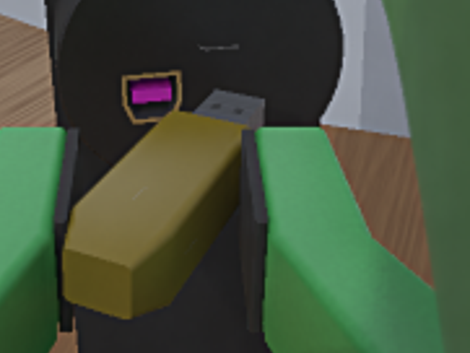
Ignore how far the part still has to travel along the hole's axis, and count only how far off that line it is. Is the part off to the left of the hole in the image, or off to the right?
It's off to the right.

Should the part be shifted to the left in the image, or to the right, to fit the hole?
It should be shifted to the left.

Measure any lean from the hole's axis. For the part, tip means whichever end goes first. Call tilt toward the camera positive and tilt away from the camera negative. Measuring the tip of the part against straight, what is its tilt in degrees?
-13°

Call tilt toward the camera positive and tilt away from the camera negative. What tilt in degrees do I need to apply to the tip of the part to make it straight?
+13°

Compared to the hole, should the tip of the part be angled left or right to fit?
Left.

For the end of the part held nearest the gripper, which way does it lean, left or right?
left
